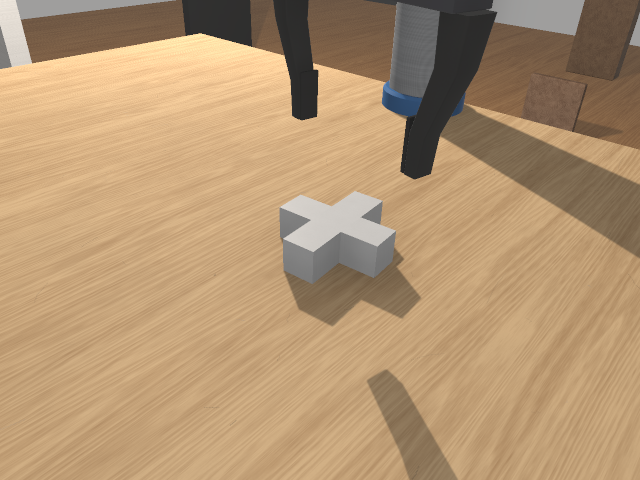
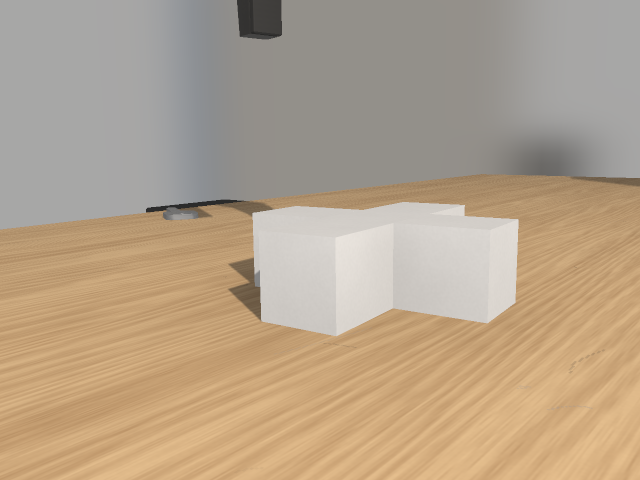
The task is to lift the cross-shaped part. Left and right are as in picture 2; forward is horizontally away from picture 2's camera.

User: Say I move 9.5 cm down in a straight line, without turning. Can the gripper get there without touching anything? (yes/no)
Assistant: no
